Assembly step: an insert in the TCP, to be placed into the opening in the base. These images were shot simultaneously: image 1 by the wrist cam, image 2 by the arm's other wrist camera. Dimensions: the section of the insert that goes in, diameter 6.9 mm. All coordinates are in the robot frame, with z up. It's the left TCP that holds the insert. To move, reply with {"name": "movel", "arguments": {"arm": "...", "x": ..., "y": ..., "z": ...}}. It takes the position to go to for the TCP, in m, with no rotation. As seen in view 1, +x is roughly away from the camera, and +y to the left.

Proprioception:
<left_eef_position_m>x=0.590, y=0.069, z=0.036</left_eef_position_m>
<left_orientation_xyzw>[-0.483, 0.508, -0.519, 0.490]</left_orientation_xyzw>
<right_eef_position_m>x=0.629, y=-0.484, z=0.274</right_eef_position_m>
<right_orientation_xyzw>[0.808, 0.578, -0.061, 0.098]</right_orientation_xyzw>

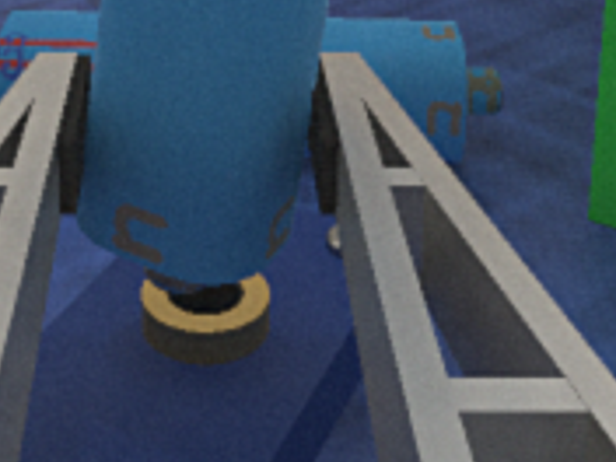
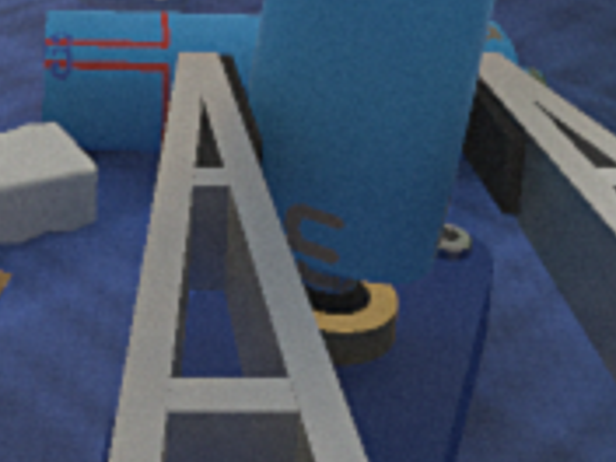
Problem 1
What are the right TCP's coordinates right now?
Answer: x=0.629, y=-0.484, z=0.274
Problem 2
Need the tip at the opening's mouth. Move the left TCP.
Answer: {"name": "movel", "arguments": {"arm": "left", "x": 0.597, "y": 0.066, "z": 0.029}}
